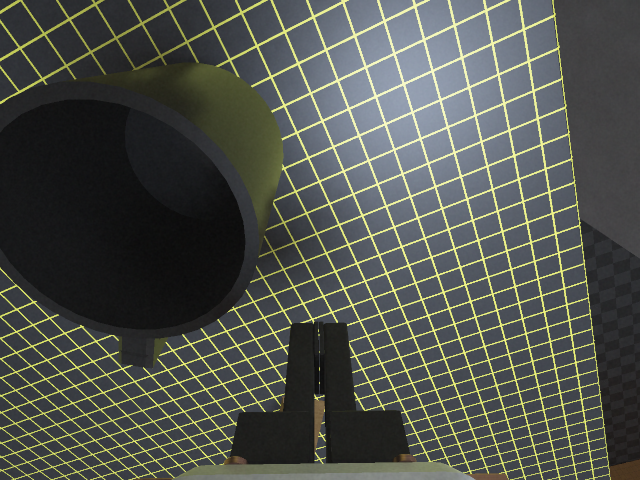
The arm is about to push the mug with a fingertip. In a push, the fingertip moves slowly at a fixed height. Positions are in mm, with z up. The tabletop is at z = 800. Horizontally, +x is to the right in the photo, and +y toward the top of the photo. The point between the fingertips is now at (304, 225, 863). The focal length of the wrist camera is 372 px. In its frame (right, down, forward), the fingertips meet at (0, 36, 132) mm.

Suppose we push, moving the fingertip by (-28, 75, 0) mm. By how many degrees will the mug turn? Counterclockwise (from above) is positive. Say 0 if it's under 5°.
46

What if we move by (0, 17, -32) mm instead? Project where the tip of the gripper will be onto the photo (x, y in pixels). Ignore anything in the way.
(318, 254)

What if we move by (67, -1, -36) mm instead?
(469, 283)

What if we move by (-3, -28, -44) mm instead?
(312, 321)

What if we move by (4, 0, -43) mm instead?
(326, 273)

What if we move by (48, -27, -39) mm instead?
(417, 326)

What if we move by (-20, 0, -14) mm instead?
(268, 315)
